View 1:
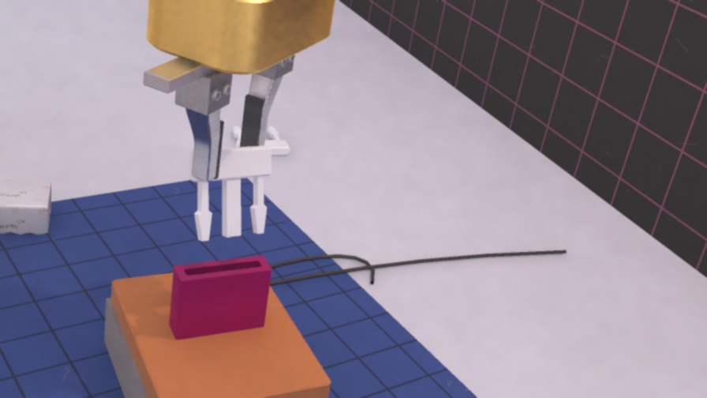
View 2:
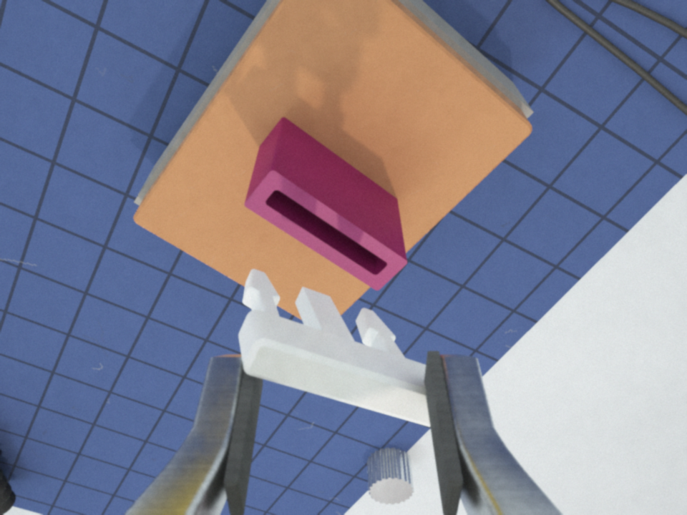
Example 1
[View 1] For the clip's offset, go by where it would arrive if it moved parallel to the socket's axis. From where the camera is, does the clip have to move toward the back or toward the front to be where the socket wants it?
back
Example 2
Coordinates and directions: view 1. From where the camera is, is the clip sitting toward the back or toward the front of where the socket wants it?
front
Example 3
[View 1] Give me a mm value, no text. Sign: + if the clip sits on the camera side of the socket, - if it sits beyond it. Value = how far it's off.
6
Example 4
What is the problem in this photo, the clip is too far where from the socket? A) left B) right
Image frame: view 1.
B
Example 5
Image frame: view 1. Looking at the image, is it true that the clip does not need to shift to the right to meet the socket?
Yes
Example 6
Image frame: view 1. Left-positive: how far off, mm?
-2 mm
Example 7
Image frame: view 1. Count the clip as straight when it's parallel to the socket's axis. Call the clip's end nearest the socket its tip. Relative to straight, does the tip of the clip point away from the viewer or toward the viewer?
toward
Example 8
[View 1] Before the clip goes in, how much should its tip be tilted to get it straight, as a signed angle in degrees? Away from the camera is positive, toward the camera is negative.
+19°
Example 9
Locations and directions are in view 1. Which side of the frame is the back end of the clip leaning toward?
Left
